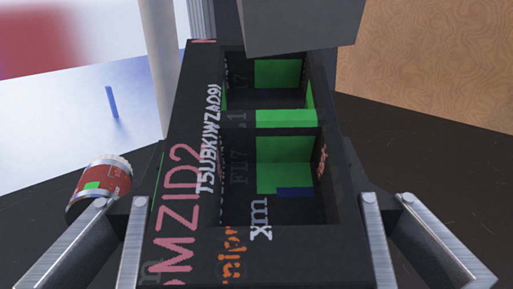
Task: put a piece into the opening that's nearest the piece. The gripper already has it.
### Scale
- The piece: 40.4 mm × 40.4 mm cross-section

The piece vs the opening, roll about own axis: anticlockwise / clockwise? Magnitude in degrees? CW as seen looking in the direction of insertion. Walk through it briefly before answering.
Across its leading end, its midline runs from (243,26) to (337,14)
Matched to the opening, that would run from (242,22) to (338,17)
So it's rolled about 7° anticlockwise
So: anticlockwise, 7 degrees
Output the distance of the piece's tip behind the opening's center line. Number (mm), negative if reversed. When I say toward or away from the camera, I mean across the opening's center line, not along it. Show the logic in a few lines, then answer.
Leading end at (290,20), opening at (267,74)
Gap along the axis ≈ 28.8 mm
Pushed straight in, it lands at (285,76)
Its miss has a component of 1.4 px toward the viewer
Scale that way ≈ 1.35 px/mm
Offset = 1.4 / 1.35 = 1.0 mm
So: -1.0
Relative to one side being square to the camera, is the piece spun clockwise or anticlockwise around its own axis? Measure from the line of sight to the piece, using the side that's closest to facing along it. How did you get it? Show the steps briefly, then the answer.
Across its leading end, its midline runs from (243,26) to (337,14)
Square to the camera, that would run from (243,19) to (338,21)
So it's rolled about 13° anticlockwise
So: anticlockwise
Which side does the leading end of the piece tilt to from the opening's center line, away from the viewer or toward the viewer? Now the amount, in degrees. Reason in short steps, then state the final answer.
If it were straight, the piece would be seen about 60° from end-on
It's seen about 55° from end-on
Its tail end leans 60 - 55 = 5° toward the viewer, so its leading end points away from the viewer
So: away, 5 degrees
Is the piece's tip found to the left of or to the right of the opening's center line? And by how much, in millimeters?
right, 8.9 mm
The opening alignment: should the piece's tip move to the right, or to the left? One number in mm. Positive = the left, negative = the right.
8.9
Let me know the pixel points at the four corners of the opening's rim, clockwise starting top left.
(223,47), (307,46), (319,105), (218,107)
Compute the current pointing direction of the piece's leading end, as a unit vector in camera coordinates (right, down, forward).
[0.05, 0.56, 0.83]
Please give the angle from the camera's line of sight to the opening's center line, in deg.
51 degrees
